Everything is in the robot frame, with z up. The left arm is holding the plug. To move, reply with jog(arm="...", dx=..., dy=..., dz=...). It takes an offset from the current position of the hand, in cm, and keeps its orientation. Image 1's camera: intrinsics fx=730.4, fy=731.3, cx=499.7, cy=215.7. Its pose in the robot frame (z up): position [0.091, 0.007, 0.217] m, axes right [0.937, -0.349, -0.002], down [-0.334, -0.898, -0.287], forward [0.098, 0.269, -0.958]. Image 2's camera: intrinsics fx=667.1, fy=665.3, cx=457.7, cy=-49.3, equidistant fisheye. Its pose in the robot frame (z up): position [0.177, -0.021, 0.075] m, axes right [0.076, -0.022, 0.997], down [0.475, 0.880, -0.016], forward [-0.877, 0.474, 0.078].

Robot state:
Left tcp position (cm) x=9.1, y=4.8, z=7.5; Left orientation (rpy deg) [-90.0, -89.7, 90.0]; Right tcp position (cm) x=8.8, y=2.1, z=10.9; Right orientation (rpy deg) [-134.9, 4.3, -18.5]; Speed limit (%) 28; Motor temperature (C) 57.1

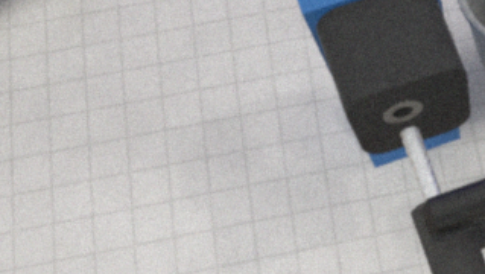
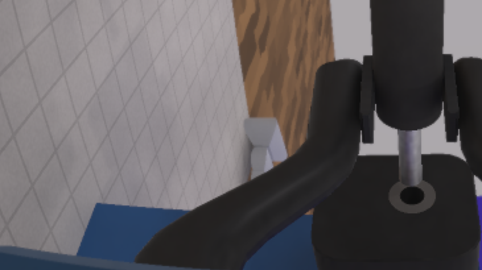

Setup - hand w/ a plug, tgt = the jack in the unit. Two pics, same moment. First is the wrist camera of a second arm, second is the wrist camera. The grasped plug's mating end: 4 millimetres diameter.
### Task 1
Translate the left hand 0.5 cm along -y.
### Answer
jog(arm="left", dx=0.0, dy=-0.5, dz=0.0)
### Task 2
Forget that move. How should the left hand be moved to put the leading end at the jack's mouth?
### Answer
jog(arm="left", dx=0.0, dy=0.4, dz=0.0)
